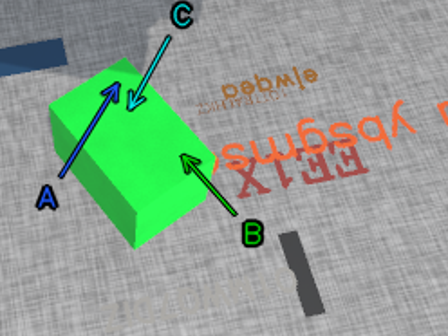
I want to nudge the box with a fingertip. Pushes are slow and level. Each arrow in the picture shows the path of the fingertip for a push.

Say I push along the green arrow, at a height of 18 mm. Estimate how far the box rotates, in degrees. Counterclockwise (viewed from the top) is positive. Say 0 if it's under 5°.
24
